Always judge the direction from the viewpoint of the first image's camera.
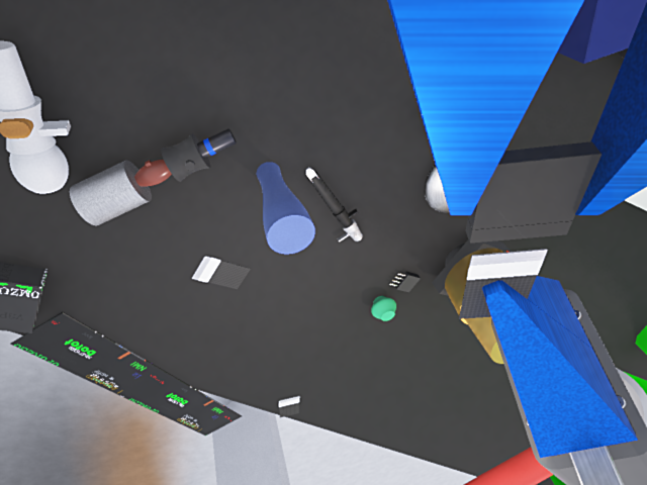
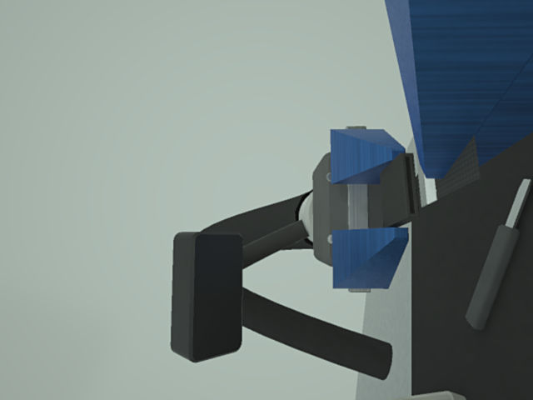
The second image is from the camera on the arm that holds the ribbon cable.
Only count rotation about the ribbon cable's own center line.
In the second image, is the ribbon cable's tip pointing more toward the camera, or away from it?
Away

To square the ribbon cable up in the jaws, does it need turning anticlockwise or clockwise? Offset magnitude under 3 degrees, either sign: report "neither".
neither
